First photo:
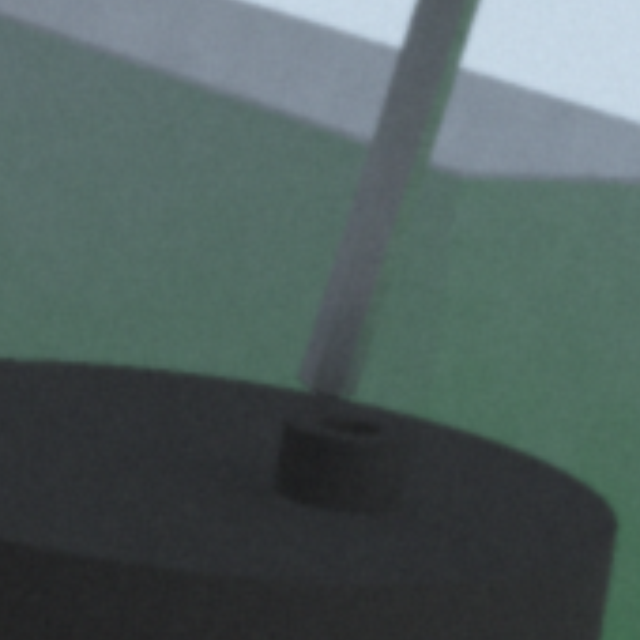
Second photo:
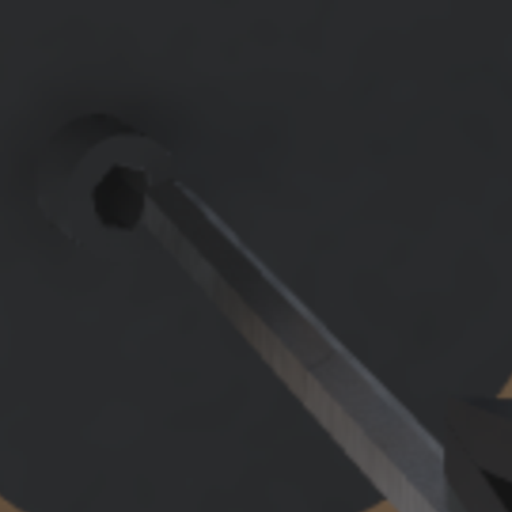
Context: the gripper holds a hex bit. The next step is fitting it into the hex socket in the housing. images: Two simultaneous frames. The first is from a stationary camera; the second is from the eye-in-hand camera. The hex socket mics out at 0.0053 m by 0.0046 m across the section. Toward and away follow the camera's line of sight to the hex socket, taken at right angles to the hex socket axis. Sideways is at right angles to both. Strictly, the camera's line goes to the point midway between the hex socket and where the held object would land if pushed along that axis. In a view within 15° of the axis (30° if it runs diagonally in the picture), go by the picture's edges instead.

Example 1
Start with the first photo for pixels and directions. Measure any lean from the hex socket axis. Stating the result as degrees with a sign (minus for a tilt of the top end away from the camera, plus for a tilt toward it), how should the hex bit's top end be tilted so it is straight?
-5°

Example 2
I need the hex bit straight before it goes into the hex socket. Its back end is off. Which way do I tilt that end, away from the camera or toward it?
Away from the camera.

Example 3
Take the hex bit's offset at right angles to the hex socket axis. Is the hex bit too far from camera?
Yes

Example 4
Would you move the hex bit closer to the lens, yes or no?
Yes

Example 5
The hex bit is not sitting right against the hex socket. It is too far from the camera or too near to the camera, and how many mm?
Too far from the camera, by 1.2 mm.

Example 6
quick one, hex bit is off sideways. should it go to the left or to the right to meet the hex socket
to the right

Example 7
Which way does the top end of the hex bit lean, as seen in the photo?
Right

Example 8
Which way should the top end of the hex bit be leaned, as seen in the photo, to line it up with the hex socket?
Left

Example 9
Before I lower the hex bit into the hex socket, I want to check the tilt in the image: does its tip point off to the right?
No
